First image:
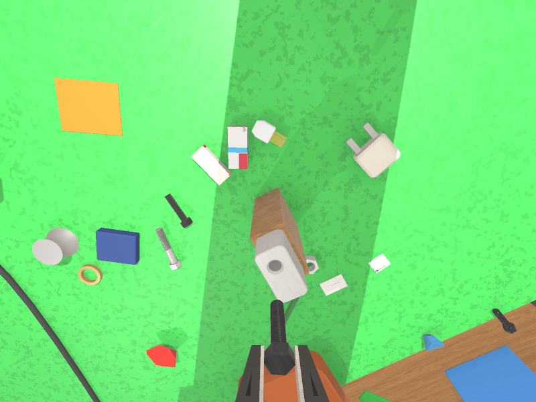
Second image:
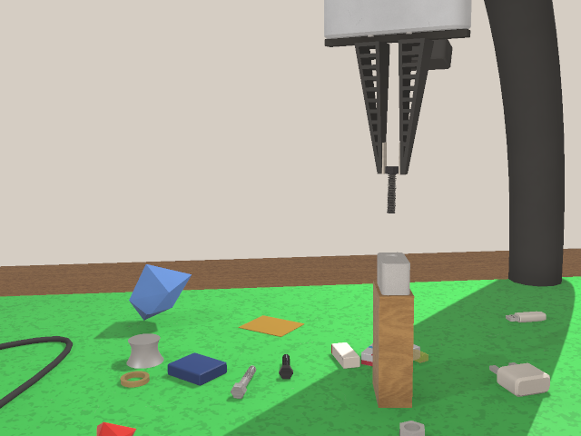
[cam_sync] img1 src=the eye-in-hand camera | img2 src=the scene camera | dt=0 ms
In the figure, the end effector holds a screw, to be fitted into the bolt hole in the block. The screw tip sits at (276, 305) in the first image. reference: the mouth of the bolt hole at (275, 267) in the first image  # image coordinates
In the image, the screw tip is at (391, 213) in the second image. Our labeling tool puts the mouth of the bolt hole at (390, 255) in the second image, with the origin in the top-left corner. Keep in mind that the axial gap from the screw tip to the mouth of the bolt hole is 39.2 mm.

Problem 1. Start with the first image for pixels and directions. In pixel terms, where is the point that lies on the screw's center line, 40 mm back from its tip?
(279, 362)

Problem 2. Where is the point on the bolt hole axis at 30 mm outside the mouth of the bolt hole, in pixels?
(276, 293)

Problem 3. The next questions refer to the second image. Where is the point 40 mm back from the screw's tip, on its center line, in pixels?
(392, 168)

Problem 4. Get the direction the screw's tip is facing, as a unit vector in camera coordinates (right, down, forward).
[-0.01, 0.99, 0.12]

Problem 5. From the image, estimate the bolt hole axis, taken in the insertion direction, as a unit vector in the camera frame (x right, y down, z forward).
[0.01, 0.99, 0.17]

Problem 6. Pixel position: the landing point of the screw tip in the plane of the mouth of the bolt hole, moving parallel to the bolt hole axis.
(390, 255)

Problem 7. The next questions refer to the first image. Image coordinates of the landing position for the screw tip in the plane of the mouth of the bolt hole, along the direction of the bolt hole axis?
(275, 267)

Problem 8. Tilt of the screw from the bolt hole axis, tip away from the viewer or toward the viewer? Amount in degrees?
Away, 3.0°

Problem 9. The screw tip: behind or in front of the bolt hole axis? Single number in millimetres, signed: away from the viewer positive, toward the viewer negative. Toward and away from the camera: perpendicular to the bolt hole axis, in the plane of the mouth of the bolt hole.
0.8

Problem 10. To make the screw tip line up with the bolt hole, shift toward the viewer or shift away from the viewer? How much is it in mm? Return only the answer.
Toward, 0.8 mm
